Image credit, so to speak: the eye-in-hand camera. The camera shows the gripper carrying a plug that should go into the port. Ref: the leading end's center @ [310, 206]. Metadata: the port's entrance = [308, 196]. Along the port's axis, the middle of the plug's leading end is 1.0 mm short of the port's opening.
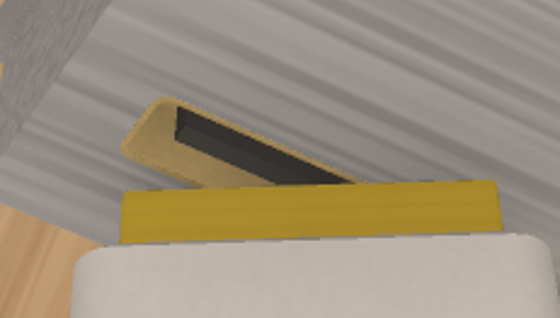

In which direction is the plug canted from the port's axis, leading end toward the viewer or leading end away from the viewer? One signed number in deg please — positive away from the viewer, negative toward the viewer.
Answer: -5
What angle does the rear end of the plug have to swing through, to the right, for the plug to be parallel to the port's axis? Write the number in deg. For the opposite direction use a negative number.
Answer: -2
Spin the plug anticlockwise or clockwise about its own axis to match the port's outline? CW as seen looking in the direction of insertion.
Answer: clockwise
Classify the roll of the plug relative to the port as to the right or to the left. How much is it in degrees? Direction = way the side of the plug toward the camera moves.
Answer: left, 31 degrees
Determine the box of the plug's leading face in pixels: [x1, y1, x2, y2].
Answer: [121, 177, 497, 236]
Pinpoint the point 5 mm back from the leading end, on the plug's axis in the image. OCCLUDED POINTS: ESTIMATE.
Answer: [312, 256]
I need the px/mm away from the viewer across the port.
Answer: 8.4
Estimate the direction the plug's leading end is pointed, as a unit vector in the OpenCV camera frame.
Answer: [-0.04, -0.60, 0.80]
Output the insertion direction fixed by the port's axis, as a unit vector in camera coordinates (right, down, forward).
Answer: [0.00, -0.53, 0.85]
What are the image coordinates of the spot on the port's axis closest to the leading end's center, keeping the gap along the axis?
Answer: [308, 205]
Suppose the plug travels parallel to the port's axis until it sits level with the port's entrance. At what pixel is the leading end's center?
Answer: [310, 197]
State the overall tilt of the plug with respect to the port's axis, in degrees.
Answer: 6 degrees
